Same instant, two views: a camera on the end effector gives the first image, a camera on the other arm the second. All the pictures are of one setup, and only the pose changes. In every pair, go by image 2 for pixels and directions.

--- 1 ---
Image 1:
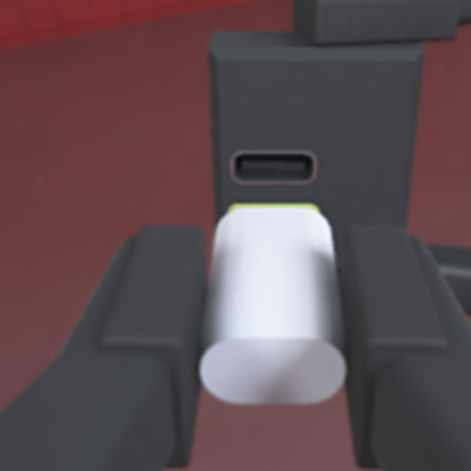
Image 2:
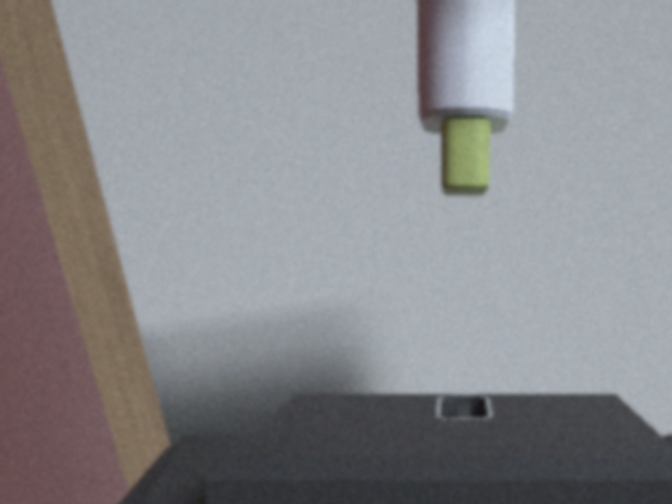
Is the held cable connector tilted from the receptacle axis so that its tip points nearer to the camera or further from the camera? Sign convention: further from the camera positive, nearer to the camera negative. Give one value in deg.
0
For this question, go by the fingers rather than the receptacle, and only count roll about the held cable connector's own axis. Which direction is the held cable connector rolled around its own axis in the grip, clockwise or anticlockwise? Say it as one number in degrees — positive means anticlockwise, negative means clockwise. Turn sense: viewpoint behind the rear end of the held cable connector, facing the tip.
0
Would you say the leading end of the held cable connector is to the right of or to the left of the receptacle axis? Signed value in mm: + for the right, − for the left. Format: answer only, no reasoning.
0.0
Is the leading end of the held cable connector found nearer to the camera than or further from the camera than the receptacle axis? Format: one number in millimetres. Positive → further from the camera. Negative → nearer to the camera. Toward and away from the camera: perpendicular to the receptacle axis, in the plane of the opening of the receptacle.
0.0
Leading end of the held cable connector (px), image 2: (464, 192)
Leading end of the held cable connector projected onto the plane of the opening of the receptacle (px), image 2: (464, 406)

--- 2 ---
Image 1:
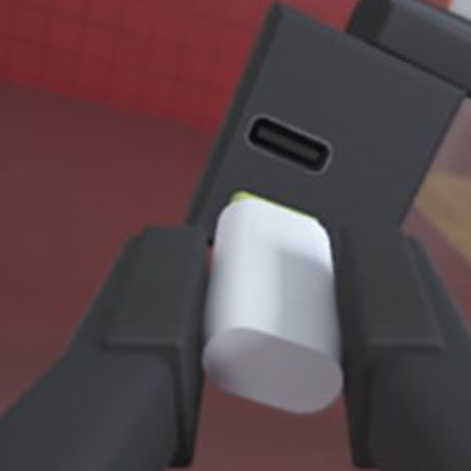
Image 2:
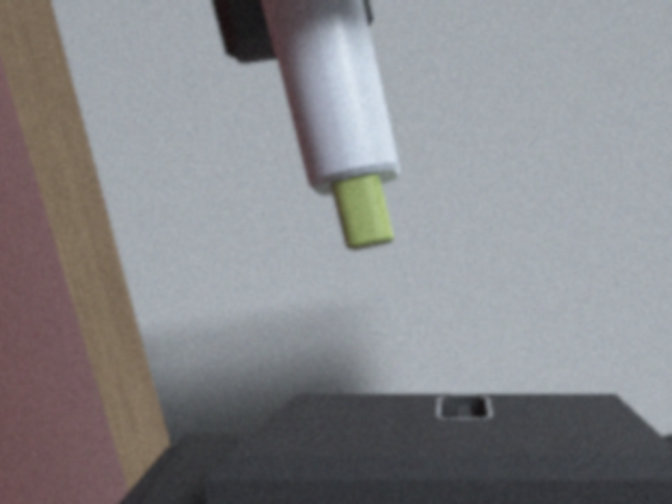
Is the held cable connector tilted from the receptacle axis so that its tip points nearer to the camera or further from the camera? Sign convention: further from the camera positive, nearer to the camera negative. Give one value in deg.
-1
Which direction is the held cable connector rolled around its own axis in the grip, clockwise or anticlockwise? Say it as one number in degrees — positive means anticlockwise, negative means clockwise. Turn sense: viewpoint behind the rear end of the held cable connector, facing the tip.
-21
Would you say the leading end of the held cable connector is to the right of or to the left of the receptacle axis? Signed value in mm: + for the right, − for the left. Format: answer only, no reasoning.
-10.0
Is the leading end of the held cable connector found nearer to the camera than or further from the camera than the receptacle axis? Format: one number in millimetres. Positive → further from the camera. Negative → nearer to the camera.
0.8
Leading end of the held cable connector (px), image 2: (371, 245)
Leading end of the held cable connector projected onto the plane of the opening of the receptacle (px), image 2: (376, 406)

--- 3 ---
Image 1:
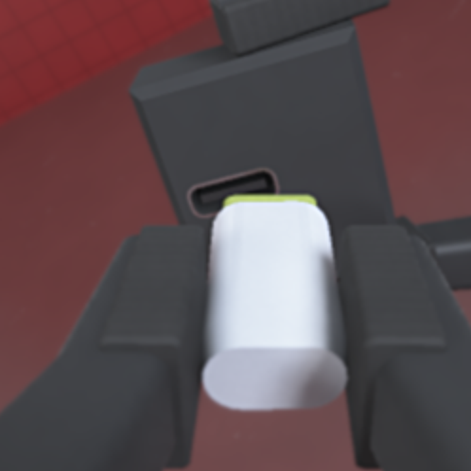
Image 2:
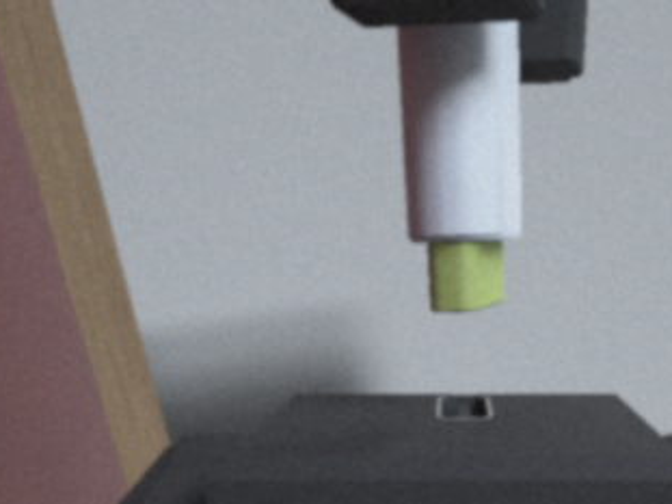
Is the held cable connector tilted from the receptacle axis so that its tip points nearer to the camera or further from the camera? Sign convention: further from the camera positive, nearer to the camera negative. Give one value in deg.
0
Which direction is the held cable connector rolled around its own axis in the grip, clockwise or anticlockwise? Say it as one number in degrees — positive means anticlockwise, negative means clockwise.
0
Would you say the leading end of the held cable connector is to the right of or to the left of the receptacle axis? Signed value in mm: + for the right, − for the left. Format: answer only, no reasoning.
0.5
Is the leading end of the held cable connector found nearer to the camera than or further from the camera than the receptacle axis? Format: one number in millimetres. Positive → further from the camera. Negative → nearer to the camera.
-6.6
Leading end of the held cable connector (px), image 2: (469, 306)
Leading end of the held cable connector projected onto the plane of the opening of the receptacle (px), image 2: (468, 417)
